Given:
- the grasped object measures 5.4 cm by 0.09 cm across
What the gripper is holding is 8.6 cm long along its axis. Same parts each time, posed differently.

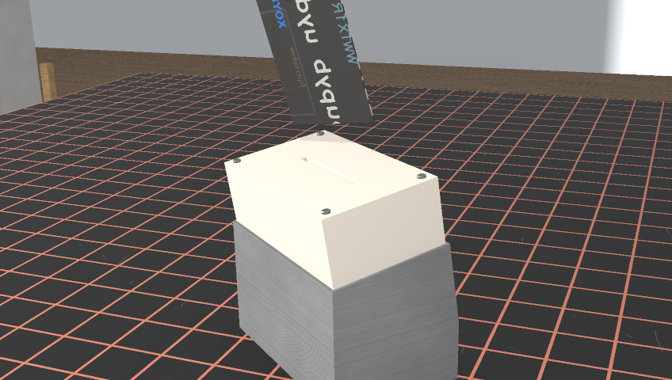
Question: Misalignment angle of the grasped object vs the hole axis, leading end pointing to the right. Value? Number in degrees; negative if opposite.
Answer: 7
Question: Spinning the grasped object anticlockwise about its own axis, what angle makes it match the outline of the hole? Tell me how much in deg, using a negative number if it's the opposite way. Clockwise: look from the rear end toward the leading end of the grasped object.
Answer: -21
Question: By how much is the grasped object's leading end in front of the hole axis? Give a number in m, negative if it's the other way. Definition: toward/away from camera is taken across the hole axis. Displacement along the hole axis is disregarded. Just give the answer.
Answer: -0.0020
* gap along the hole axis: 0.0235 m

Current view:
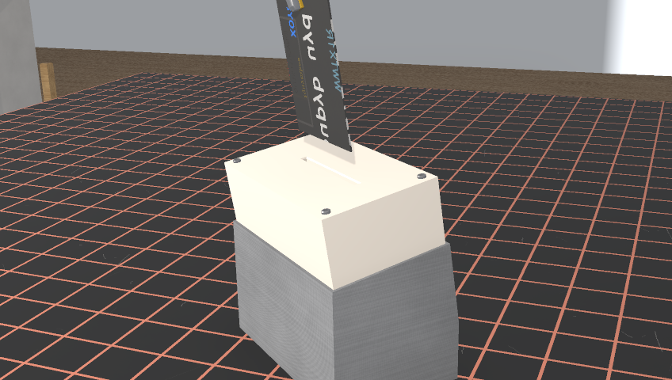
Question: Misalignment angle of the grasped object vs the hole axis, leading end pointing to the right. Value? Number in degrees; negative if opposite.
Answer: 0
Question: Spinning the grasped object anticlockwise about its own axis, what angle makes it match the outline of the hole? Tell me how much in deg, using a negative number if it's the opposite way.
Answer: 0
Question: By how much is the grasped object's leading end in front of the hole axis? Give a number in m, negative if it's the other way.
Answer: 0.0000
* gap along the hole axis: 0.0162 m

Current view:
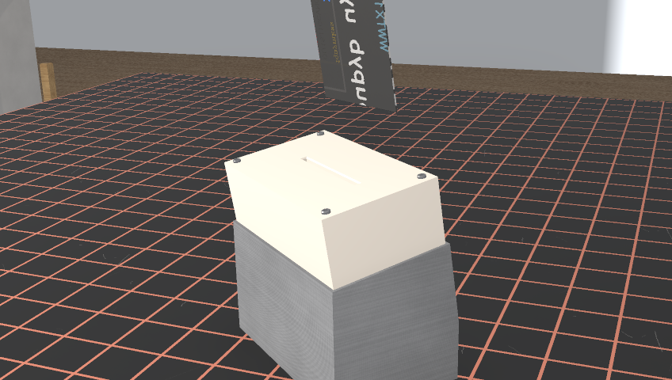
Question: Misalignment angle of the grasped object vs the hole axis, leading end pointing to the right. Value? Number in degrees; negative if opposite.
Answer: 0
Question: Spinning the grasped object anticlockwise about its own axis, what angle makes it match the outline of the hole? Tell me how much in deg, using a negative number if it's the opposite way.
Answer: -10
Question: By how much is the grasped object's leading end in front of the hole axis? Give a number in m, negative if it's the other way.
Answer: -0.0063
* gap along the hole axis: 0.0301 m

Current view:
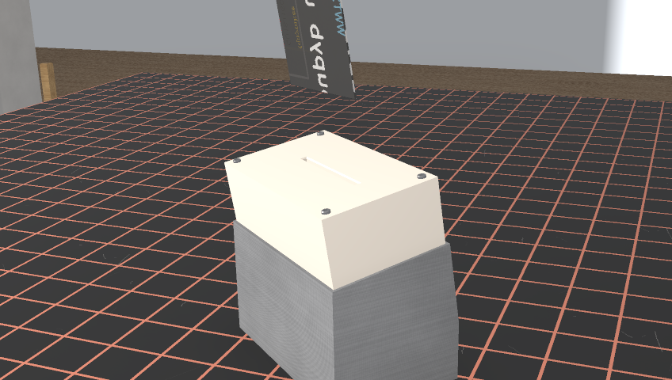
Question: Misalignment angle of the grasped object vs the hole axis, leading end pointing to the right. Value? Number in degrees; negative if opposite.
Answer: 0
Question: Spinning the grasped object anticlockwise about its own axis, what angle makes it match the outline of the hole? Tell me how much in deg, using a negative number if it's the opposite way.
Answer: -7
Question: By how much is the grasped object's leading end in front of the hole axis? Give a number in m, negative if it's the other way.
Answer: 0.0027
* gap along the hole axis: 0.0422 m

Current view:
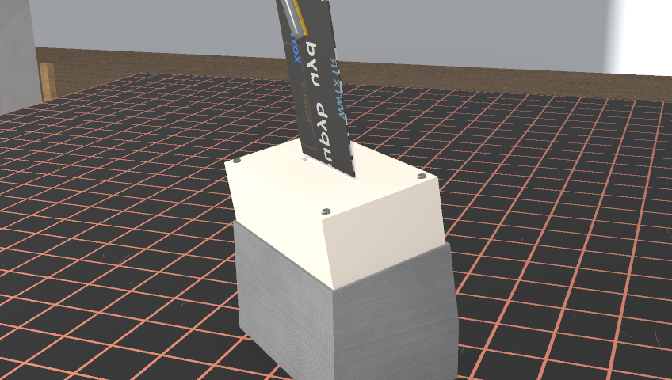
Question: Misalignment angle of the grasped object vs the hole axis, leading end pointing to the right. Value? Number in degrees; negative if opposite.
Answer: 0
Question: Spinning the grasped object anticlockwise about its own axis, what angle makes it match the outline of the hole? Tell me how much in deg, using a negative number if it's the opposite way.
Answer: 0
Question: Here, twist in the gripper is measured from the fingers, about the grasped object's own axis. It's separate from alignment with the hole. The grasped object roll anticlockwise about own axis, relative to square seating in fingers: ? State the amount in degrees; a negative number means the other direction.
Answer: 0
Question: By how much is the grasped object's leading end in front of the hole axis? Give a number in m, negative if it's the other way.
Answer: -0.0001
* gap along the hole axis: 0.0031 m

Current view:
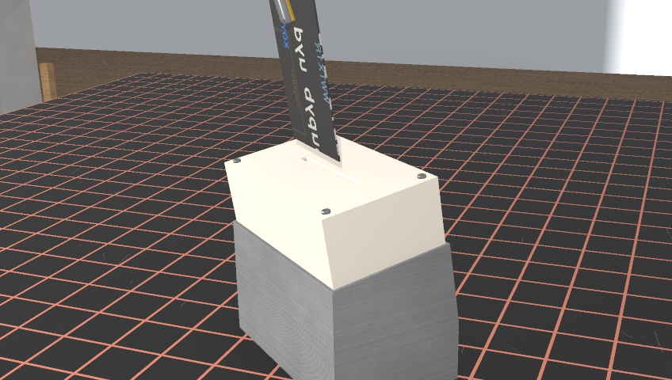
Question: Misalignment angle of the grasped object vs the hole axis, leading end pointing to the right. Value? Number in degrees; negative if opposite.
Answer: 0
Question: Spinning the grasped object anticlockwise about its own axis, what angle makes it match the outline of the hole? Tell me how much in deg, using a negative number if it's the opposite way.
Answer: 3
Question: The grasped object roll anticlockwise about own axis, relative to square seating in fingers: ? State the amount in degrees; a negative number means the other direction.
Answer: 0
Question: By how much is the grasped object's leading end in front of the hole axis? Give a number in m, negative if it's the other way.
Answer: -0.0098
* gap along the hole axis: 0.0090 m

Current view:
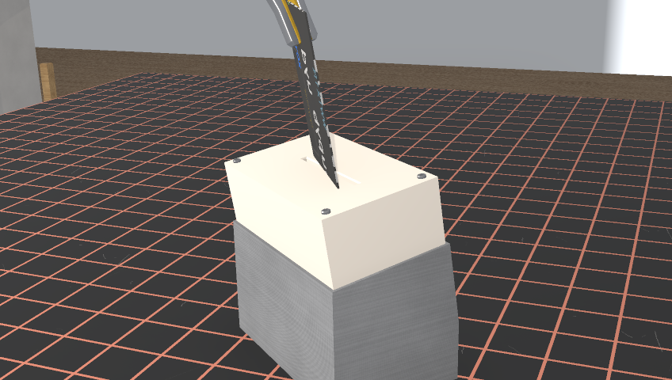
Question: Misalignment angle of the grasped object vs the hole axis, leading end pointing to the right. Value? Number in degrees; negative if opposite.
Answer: 1
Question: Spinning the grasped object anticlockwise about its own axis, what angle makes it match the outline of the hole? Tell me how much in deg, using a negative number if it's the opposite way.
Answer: 16
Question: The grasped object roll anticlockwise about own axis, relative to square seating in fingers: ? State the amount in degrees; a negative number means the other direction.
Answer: -23
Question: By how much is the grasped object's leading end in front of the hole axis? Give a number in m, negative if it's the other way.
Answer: 0.0019
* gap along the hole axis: 0.0002 m

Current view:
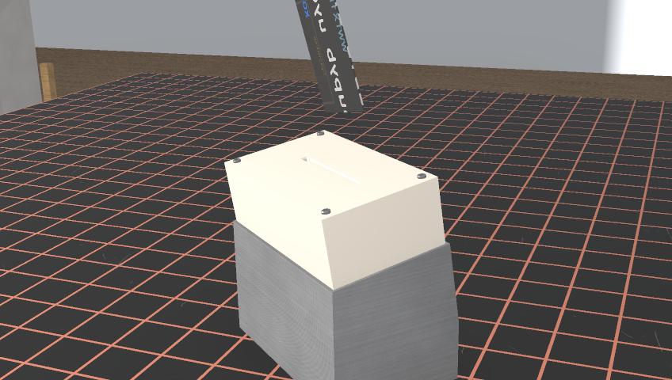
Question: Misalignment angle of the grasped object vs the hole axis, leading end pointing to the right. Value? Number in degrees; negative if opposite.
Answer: 6
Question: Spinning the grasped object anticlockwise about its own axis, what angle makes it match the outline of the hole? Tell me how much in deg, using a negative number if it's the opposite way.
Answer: 6
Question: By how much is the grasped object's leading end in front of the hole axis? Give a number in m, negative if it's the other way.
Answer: -0.0153
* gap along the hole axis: 0.0244 m
